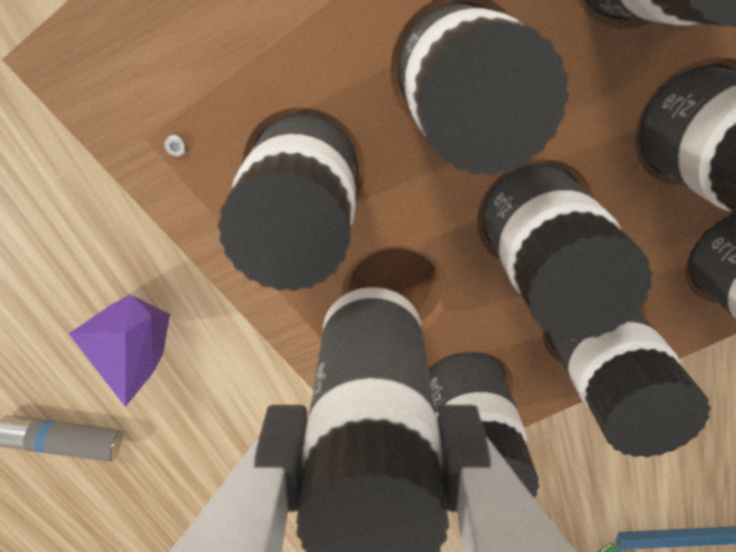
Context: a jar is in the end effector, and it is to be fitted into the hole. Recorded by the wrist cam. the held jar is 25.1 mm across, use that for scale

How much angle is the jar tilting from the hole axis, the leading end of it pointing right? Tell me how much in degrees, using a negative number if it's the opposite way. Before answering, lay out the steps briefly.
Leading end at (372, 327)
50 mm back along its center line: (372, 479)
If it were straight, that would be at (377, 493)
The difference has a component of 3.8 px left
At about 5.75 px/mm, that's 3.8 / 5.75 = 0.7 mm
Its tail end leans asin(0.7 / 50) = 1° that way, so its leading end points right
=> 1

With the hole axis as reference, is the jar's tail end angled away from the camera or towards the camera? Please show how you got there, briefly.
If it were straight, the jar would be seen about 35° from end-on
It's seen about 32° from end-on
Its tail end leans 35 - 32 = 3° towards the camera, so its leading end points away from the camera
=> Towards

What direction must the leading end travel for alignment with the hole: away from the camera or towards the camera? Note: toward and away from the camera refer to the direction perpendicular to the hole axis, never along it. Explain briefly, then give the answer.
Leading end at (372, 327), hole at (395, 293)
Gap along the axis ≈ 12.2 mm
Pushed straight in, it lands at (371, 301)
Its miss has a component of 6.9 px away from the camera
Scale that way ≈ 3.04 px/mm
Offset = 6.9 / 3.04 = 2.3 mm
=> Towards

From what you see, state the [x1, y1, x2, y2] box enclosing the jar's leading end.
[331, 291, 412, 360]

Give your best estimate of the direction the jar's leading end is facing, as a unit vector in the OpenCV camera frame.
[0.00, -0.44, 0.90]

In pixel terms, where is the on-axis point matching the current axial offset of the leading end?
(397, 318)

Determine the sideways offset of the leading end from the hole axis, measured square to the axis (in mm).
7.1 mm
